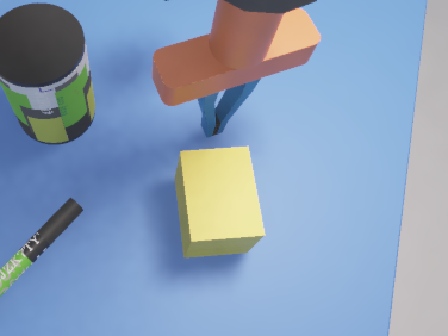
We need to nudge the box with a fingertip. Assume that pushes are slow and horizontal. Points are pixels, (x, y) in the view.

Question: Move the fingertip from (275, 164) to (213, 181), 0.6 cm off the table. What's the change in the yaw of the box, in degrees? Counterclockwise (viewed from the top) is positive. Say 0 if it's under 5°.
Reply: 38
